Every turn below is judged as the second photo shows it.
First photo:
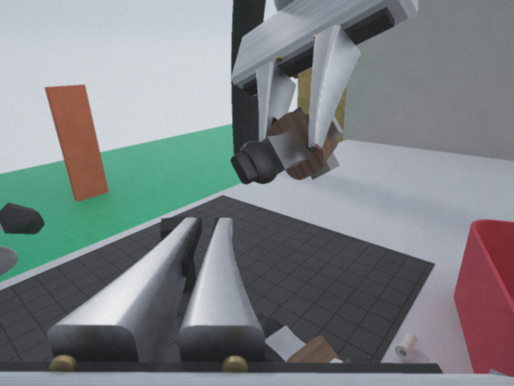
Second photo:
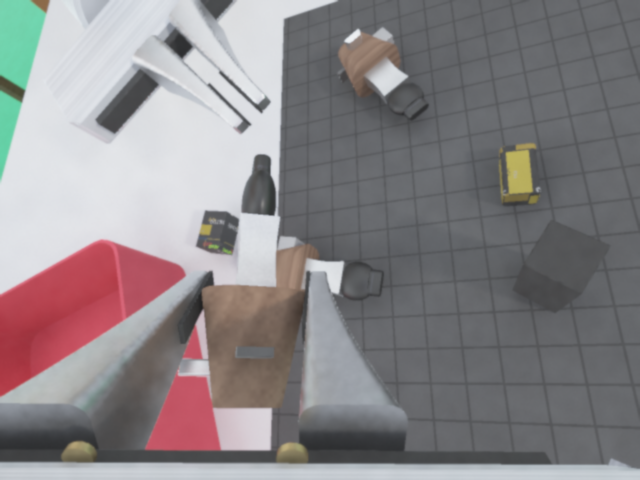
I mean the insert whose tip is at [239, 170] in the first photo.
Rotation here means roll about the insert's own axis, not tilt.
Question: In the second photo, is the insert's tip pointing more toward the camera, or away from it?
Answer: Away
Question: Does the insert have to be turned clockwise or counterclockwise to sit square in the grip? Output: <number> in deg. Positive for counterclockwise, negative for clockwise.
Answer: 13.6
